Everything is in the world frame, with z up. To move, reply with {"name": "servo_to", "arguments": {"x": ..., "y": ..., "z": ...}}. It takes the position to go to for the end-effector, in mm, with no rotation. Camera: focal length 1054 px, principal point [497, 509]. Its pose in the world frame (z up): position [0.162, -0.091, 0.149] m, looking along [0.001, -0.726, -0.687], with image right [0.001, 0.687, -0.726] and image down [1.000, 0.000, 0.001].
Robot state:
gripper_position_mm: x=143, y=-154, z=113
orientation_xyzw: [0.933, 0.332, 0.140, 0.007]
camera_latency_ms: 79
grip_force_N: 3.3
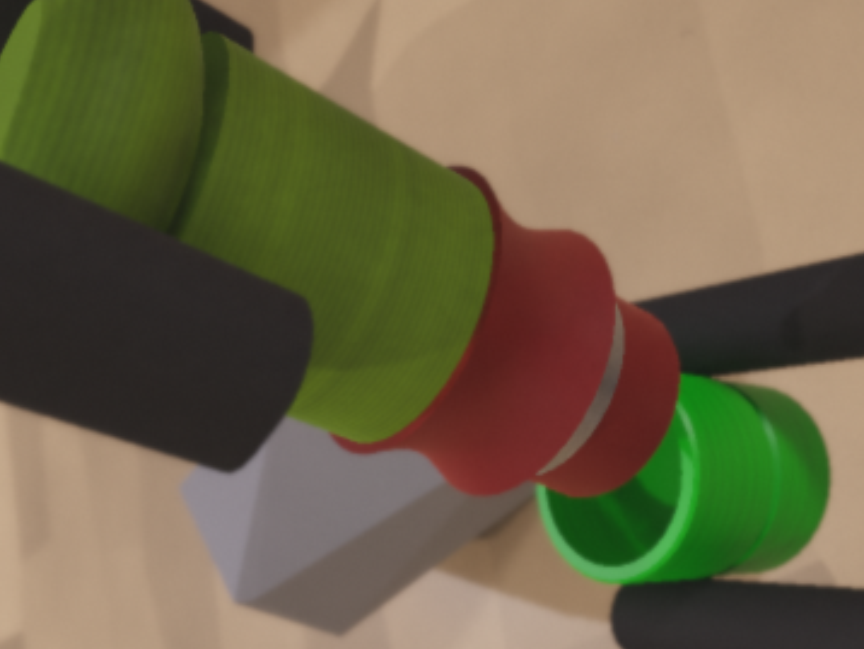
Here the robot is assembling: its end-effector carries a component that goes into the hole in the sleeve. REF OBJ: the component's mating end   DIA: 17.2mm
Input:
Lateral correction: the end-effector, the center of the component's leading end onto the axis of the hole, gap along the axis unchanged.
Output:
{"name": "servo_to", "arguments": {"x": 149, "y": -161, "z": 113}}
